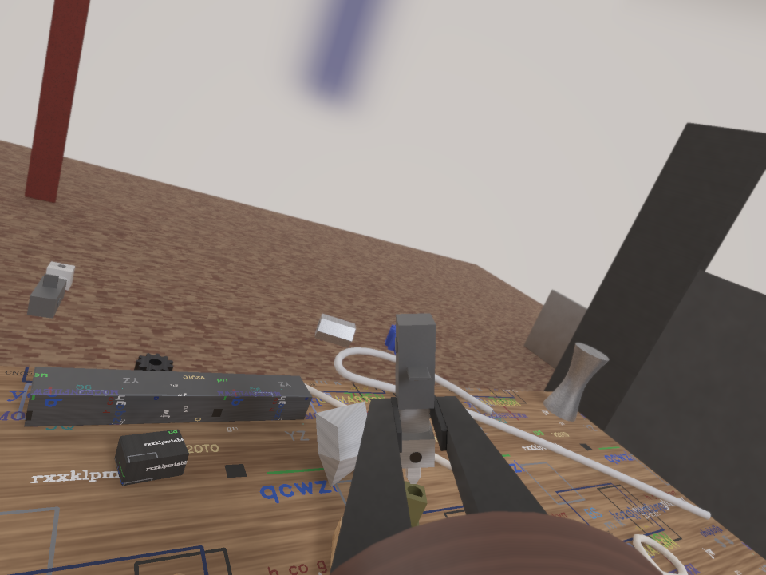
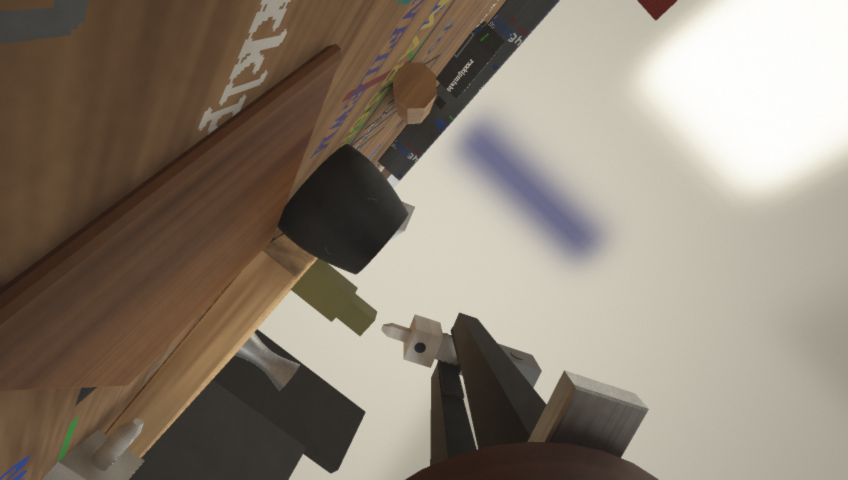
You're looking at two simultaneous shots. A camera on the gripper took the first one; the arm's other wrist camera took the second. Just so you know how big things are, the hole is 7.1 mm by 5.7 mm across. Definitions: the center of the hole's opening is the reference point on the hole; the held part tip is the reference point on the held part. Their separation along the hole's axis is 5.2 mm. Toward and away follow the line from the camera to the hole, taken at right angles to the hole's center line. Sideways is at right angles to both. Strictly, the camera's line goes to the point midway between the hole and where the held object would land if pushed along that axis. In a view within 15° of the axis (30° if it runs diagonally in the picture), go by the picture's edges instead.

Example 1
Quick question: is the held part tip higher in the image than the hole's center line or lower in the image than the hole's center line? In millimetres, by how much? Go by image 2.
higher, 2.4 mm
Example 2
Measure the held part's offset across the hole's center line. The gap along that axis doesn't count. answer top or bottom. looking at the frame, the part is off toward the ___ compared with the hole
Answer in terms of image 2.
top
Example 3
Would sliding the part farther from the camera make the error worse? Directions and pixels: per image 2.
No
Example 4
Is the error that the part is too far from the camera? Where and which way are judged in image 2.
No
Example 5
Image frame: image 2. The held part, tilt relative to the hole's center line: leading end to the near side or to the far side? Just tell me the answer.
far side
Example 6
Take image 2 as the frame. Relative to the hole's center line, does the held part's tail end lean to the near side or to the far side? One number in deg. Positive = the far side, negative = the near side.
-5.3
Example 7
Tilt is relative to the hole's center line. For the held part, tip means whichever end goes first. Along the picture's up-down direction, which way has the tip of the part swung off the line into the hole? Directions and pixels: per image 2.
Downward
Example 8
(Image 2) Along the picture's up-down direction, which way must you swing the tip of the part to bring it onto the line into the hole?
Upward
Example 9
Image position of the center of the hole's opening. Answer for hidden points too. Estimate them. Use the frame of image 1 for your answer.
(415, 491)
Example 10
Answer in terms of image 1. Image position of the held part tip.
(413, 482)
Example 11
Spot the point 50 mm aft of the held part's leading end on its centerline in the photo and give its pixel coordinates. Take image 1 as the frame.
(414, 373)
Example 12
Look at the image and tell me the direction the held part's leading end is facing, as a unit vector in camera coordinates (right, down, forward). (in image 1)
[0.01, 0.97, 0.25]
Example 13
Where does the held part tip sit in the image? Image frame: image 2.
(382, 327)
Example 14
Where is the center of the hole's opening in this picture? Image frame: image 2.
(369, 323)
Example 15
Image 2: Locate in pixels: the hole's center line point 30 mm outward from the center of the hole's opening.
(419, 364)
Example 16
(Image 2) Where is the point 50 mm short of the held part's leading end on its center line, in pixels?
(486, 360)
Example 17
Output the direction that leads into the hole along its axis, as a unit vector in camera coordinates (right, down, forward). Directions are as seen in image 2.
[-0.74, -0.65, -0.15]
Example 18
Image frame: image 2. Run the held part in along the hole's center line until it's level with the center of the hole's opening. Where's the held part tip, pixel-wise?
(373, 320)
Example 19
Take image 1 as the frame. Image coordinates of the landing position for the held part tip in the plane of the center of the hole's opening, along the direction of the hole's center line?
(408, 492)
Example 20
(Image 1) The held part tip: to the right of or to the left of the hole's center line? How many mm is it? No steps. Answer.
left, 2.4 mm
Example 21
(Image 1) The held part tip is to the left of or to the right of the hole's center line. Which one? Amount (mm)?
left, 2.4 mm
